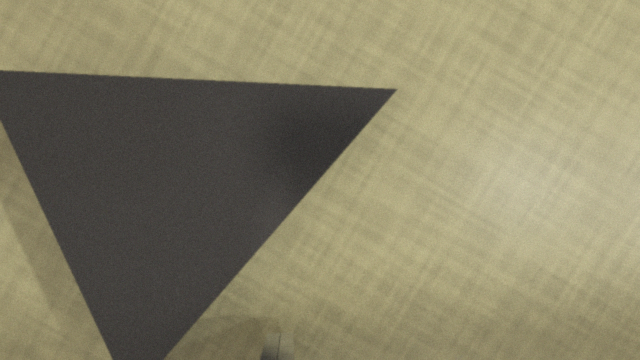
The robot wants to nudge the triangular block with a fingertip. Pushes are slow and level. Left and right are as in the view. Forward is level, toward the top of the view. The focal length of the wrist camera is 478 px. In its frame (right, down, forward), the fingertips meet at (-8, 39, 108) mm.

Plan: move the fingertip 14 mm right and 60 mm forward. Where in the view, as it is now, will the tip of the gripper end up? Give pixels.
(347, 84)

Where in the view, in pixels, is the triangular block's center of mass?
(178, 185)

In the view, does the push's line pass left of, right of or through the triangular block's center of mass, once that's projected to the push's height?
Right of it

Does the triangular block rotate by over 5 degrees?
Yes

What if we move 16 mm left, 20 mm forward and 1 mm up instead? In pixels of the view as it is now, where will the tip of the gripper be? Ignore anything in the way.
(211, 267)
